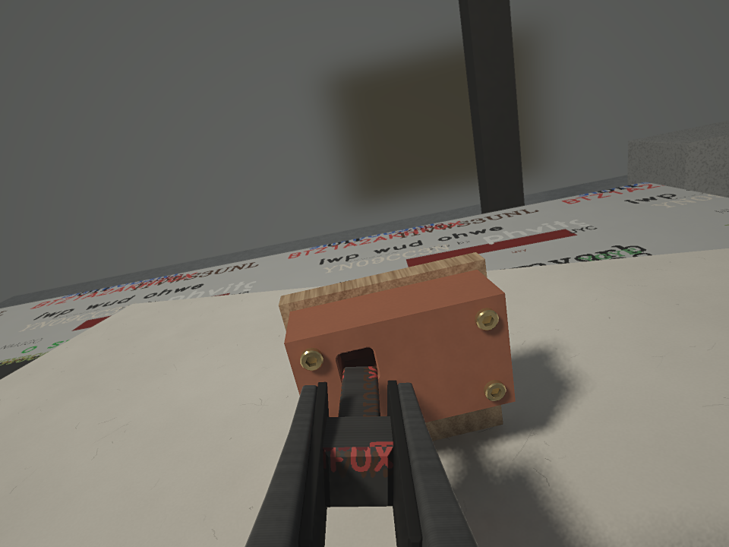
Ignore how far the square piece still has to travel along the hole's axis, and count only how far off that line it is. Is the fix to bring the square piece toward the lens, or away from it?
Toward the lens, 0.8 mm.
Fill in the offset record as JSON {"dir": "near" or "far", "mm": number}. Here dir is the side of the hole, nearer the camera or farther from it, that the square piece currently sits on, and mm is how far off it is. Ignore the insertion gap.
{"dir": "far", "mm": 0.8}
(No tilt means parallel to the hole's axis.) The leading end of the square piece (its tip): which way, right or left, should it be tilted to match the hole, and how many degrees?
Left, 5.0°
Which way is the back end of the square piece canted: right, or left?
It's canted left.
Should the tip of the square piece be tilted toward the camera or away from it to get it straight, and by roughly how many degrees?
Toward the camera, 5.6°
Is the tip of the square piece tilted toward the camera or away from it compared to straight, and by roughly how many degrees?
Away from the camera, 5.6°
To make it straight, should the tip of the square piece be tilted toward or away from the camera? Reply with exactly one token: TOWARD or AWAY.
TOWARD
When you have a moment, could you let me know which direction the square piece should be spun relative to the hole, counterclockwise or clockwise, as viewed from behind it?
Counterclockwise
